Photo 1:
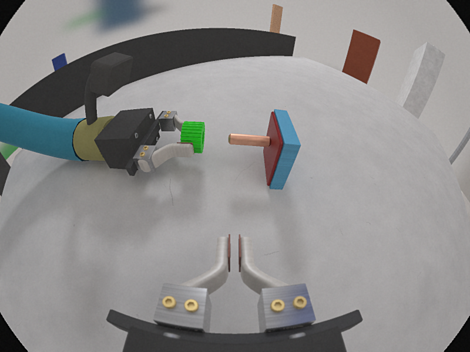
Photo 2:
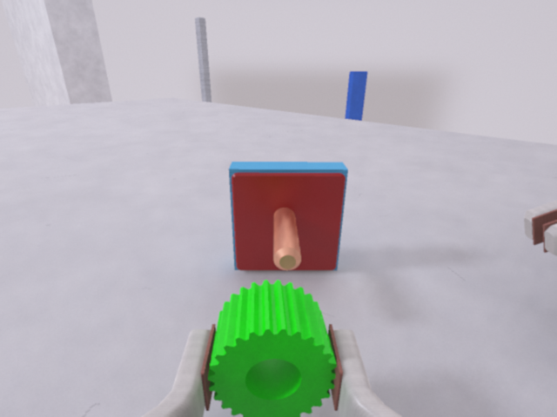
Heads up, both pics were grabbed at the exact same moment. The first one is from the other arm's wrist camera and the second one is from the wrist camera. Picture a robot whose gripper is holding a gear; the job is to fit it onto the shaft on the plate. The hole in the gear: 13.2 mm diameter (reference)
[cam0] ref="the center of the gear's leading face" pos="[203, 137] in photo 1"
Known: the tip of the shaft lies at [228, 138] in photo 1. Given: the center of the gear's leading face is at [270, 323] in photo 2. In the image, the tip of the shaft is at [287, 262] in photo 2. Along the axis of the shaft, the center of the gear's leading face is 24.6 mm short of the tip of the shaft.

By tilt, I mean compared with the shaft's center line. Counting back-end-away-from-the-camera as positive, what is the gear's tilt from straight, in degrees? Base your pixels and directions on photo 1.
-4 degrees
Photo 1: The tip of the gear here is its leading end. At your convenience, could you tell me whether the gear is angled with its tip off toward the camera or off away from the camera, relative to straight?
Away
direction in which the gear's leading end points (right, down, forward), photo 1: [0.99, 0.07, 0.09]
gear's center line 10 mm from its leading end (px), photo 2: [271, 351]
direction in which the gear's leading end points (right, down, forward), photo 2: [-0.05, -0.37, 0.93]
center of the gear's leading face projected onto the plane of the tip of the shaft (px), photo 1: [228, 139]
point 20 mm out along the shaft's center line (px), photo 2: [290, 300]
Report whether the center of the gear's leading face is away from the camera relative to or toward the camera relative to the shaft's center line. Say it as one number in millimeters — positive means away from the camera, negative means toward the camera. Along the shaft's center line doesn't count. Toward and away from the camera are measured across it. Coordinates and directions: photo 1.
+7.6
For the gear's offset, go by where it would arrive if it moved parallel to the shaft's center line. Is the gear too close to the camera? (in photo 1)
No.
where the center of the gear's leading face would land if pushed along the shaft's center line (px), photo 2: [271, 273]
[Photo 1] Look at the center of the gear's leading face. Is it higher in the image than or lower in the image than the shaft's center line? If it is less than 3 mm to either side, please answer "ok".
ok
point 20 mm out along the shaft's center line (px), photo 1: [206, 137]
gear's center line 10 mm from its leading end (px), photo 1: [192, 137]
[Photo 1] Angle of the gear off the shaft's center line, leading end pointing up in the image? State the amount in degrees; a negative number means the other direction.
-1
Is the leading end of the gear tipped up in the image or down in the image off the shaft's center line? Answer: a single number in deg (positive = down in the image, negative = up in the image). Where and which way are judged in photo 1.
+1
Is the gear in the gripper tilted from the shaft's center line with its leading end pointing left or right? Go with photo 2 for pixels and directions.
left
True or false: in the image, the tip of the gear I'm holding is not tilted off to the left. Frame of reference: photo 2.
False
